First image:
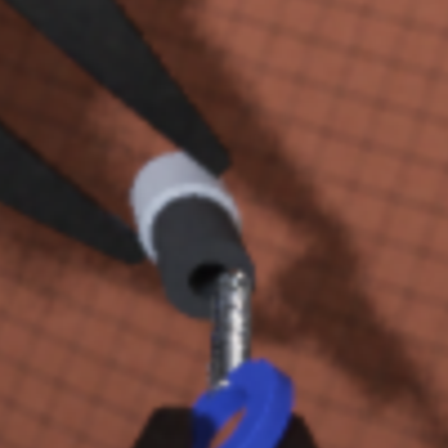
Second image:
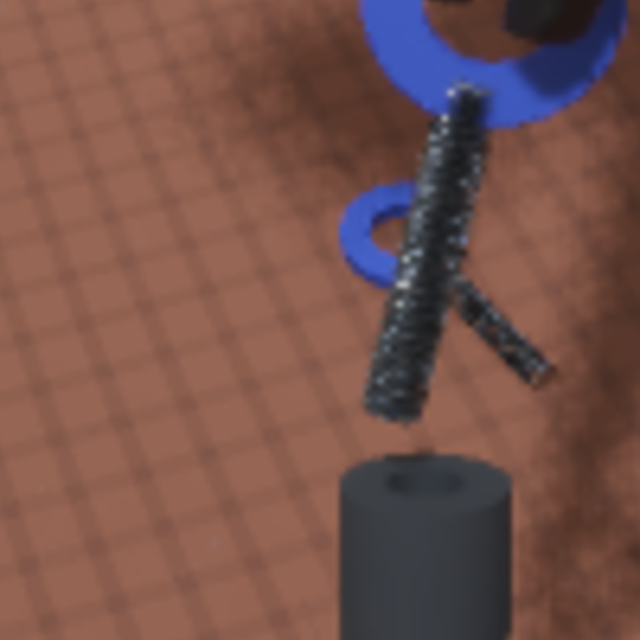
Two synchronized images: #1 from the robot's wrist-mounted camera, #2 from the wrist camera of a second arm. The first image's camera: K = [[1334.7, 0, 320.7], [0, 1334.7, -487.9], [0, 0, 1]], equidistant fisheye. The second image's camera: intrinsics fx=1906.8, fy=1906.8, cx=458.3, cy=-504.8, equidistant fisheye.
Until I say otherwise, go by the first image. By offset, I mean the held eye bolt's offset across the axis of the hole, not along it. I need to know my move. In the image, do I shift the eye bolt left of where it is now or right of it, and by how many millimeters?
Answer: Left of it, 3.3 mm

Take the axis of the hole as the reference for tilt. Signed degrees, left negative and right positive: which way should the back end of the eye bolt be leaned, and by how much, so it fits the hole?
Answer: +12°

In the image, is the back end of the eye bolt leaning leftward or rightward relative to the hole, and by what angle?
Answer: Leftward, 12°

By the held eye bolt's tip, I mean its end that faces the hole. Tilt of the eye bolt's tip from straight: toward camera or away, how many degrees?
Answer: Toward, 5°
